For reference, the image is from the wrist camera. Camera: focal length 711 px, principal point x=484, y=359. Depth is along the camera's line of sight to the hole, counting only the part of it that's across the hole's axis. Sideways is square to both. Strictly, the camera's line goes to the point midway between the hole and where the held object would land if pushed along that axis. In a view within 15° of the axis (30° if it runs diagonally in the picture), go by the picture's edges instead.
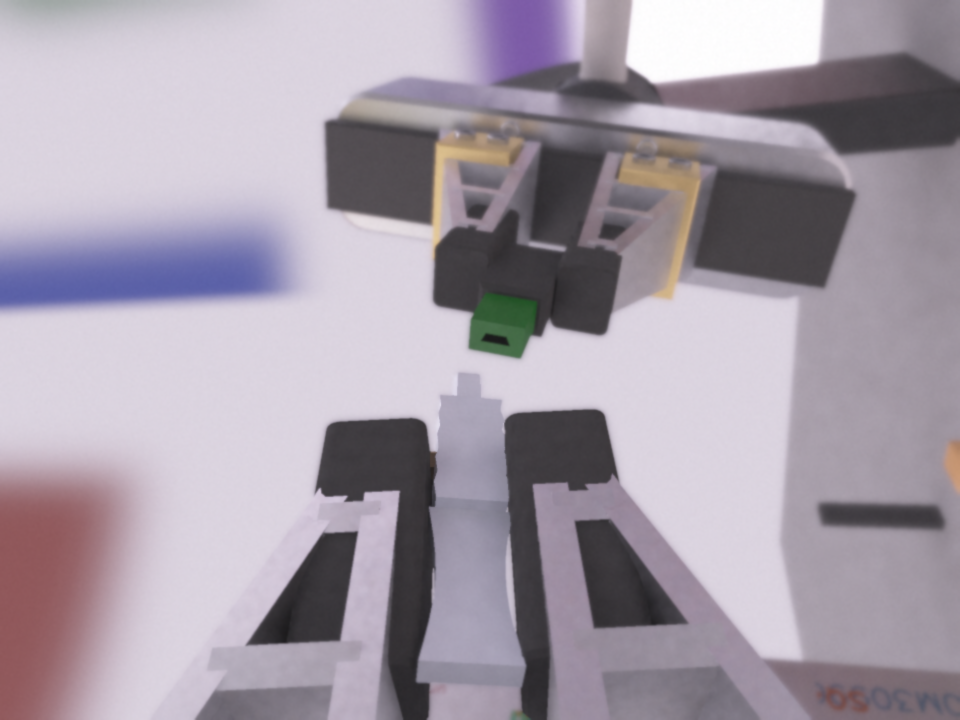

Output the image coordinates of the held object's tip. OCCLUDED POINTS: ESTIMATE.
x=468, y=375
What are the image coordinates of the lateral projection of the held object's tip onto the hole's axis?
x=466, y=395
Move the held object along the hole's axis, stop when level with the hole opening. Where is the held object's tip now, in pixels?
x=498, y=321
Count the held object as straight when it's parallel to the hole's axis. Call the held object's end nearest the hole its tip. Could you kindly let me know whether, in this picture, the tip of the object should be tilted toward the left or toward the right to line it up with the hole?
The tip should be tilted toward the right.
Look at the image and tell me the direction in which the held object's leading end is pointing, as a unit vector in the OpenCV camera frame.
[-0.02, -0.49, 0.87]
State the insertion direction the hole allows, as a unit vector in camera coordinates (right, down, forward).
[0.24, -0.46, 0.86]
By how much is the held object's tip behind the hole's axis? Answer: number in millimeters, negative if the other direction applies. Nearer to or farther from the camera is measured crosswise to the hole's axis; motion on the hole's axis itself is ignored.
-3.0
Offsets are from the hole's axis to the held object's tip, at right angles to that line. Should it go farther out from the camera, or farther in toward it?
Farther out from the camera, 3.0 mm.
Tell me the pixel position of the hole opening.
x=495, y=339
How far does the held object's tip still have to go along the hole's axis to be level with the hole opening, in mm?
17.5 mm
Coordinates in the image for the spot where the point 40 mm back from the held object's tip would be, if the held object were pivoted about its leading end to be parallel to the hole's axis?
x=346, y=600
